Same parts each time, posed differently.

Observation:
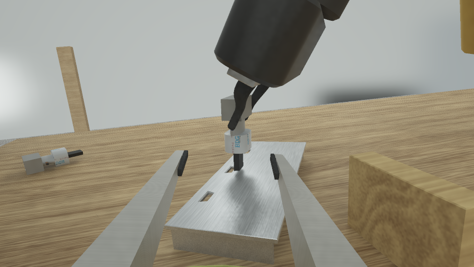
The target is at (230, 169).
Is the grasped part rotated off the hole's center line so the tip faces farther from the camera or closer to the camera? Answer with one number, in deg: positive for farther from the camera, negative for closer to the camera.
0.0
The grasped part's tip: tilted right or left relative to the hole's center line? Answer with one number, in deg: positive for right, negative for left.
-2.4
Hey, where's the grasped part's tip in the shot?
(239, 168)
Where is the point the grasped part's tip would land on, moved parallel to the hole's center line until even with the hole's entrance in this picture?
(239, 170)
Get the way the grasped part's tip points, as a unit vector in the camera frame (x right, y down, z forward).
[0.03, 0.97, 0.24]

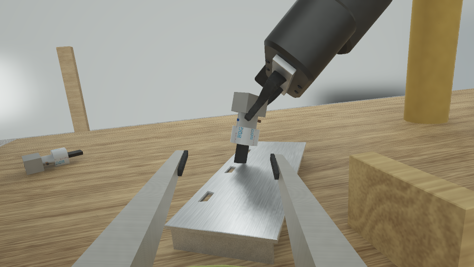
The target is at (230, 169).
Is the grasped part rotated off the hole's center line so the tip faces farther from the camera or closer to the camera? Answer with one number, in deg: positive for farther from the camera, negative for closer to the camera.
-12.5
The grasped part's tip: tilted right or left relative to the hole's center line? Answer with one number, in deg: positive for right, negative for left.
-13.8
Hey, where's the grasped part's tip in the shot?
(240, 163)
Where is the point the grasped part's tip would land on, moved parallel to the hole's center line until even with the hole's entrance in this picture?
(240, 165)
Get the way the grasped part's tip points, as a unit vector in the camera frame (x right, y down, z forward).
[-0.16, 0.99, 0.02]

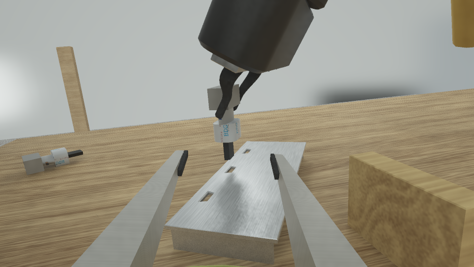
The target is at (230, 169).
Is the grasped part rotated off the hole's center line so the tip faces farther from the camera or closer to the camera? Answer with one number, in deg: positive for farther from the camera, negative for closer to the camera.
0.0
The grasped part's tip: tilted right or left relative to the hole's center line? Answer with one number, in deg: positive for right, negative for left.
0.0
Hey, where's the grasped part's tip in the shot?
(229, 157)
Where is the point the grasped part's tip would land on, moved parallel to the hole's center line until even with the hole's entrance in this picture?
(230, 169)
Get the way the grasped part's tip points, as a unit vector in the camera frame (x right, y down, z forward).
[0.07, 0.97, 0.24]

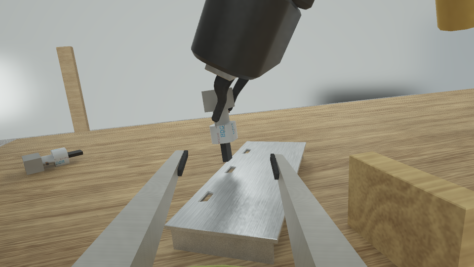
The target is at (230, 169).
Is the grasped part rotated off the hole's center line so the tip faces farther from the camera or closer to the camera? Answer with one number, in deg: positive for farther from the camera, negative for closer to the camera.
-5.4
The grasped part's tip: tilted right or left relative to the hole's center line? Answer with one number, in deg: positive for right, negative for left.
3.5
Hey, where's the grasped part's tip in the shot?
(228, 160)
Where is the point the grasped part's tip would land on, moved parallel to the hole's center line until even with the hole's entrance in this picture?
(228, 169)
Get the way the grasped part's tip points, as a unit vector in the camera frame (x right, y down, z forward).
[0.14, 0.98, 0.15]

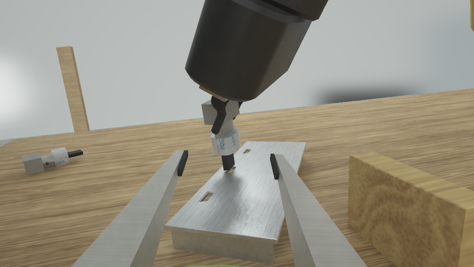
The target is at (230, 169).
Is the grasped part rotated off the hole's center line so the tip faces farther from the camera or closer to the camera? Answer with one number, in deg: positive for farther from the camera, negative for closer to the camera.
5.4
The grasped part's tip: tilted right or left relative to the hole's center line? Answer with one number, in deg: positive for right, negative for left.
3.1
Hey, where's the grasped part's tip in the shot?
(229, 167)
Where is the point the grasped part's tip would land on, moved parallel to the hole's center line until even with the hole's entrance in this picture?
(229, 168)
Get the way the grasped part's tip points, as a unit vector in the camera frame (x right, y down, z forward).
[0.12, 0.93, 0.34]

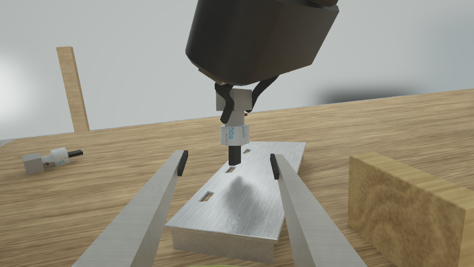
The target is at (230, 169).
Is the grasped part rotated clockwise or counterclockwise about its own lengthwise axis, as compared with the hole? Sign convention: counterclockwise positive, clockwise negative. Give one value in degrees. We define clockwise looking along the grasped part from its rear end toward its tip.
-10.8
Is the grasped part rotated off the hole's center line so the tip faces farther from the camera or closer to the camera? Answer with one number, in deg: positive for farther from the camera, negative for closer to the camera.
-7.8
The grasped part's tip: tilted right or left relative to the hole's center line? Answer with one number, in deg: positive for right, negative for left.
-3.9
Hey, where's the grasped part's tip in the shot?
(235, 164)
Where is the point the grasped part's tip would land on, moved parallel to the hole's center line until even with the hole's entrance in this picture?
(236, 174)
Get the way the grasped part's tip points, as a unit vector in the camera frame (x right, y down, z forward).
[0.01, 0.99, 0.11]

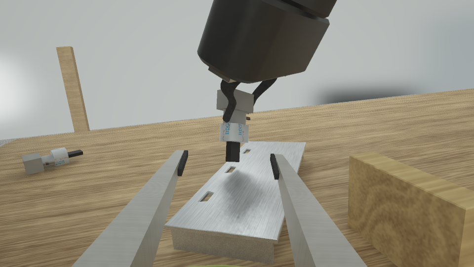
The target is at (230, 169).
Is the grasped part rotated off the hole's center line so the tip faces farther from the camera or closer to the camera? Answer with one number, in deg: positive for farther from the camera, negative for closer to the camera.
-19.3
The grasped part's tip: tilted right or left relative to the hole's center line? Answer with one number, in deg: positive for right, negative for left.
-7.1
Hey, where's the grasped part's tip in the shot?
(233, 161)
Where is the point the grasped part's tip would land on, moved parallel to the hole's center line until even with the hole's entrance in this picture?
(233, 169)
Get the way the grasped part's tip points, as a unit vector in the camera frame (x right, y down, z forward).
[-0.04, 0.99, -0.09]

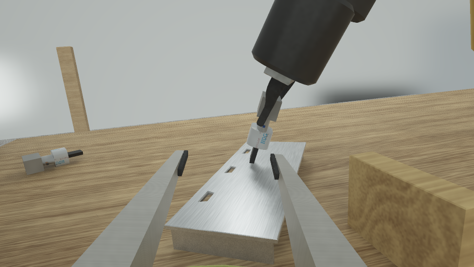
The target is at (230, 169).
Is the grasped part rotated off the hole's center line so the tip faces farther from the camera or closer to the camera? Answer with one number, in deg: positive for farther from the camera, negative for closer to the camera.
4.5
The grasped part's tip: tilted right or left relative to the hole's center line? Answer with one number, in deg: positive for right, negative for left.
-19.3
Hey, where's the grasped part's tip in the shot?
(251, 160)
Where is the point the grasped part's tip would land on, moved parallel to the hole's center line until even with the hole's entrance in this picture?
(252, 163)
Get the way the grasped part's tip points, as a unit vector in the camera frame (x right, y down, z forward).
[-0.26, 0.92, 0.30]
